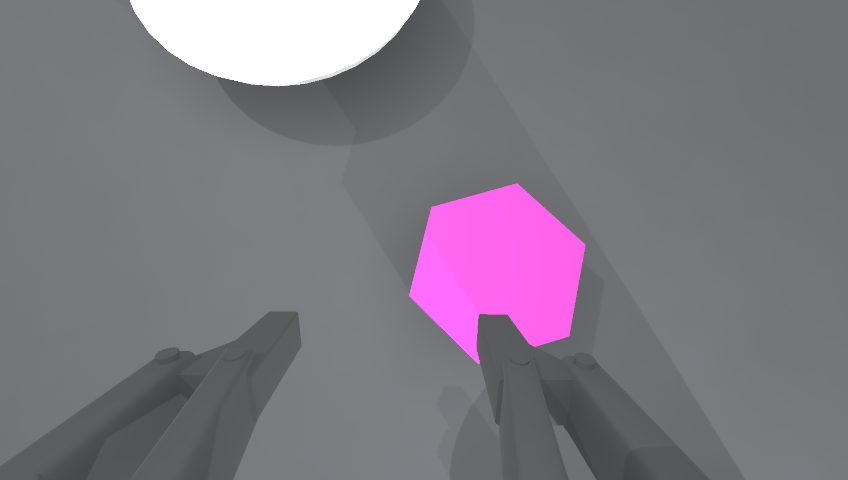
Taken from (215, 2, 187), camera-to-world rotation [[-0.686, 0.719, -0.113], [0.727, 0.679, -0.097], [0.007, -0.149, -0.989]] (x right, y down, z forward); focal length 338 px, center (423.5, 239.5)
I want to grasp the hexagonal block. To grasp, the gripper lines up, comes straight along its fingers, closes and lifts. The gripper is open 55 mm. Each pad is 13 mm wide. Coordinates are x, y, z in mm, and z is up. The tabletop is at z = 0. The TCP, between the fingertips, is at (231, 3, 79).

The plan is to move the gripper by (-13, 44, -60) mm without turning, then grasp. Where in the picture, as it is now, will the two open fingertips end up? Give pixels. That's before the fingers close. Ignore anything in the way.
(428, 361) and (543, 363)

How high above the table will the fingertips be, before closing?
19 mm

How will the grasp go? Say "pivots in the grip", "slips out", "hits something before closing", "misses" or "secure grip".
slips out

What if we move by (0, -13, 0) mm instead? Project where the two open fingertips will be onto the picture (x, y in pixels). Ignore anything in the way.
(271, 301) and (447, 303)

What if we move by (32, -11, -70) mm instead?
(288, 347) and (396, 348)

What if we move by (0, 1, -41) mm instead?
(336, 321) and (463, 322)

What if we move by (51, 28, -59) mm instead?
(307, 441) and (427, 442)

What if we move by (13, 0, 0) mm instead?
(268, 362) and (448, 364)

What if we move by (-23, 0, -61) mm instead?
(377, 280) and (488, 282)

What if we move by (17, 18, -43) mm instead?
(335, 379) and (465, 381)

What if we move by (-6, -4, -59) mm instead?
(347, 300) and (460, 302)
